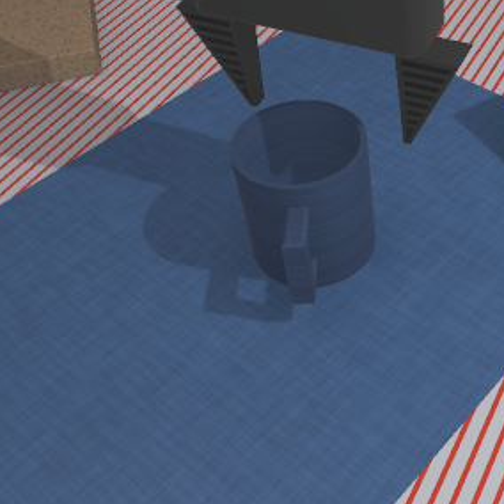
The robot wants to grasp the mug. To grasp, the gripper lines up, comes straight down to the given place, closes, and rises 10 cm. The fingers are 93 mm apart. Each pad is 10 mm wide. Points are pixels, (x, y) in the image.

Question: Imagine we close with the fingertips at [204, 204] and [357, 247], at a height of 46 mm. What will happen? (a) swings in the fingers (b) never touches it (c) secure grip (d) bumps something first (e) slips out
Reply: c
